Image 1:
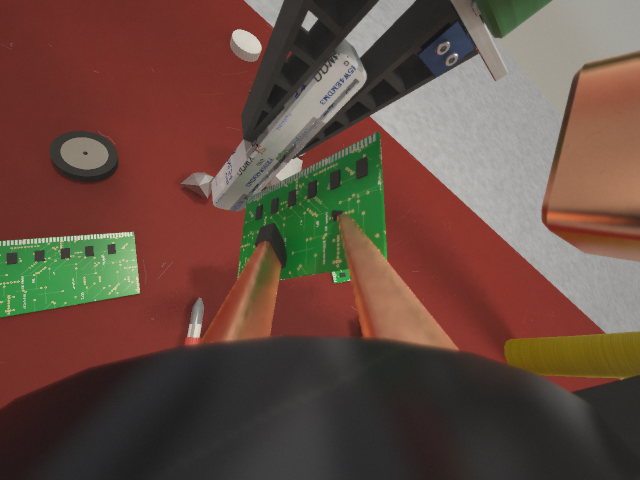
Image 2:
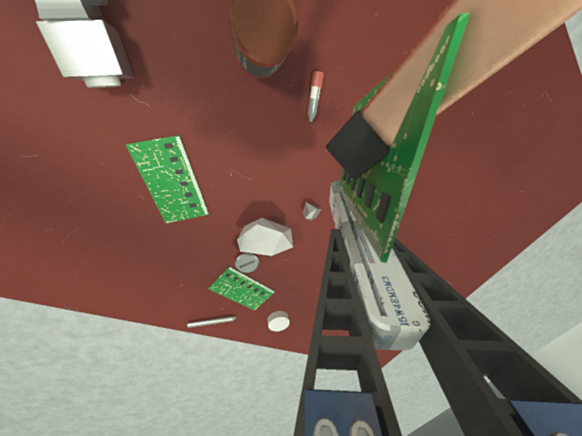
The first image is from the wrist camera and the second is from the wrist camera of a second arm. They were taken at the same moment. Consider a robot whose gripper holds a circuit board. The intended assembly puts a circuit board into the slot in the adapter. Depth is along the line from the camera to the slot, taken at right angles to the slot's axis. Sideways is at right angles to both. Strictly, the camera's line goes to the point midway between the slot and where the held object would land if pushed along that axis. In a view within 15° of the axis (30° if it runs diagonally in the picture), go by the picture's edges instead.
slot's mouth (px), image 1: (290, 151)
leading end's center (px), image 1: (299, 172)
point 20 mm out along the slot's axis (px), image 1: (297, 182)
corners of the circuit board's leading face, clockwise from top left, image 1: (248, 197), (373, 133), (375, 135), (251, 198)
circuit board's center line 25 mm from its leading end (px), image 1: (297, 218)
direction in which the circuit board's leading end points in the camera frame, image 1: [0.02, -0.95, 0.32]
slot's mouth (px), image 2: (354, 230)
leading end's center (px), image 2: (352, 210)
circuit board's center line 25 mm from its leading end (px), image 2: (363, 158)
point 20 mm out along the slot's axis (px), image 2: (361, 197)
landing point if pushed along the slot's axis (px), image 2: (348, 230)
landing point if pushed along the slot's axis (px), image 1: (294, 153)
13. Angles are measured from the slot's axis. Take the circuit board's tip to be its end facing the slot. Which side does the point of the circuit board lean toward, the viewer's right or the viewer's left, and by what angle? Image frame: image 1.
The viewer's right, 15°
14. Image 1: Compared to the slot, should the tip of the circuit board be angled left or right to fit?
Left.
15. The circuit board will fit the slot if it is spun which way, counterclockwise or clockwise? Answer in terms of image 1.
counterclockwise
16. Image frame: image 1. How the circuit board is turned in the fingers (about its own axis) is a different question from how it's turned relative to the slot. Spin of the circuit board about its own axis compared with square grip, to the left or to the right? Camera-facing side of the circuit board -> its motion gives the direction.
left
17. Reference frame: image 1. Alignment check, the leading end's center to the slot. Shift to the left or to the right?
left
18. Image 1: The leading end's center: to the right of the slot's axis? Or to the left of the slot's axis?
right
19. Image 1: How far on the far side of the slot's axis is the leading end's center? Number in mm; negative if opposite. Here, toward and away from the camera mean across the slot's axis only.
+2.2
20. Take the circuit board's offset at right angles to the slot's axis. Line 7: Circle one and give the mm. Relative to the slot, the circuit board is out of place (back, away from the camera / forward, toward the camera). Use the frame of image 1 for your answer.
Back, away from the camera, 2.2 mm
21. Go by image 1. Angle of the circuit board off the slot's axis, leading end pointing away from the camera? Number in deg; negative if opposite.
-5
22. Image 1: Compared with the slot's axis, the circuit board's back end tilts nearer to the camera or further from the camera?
further
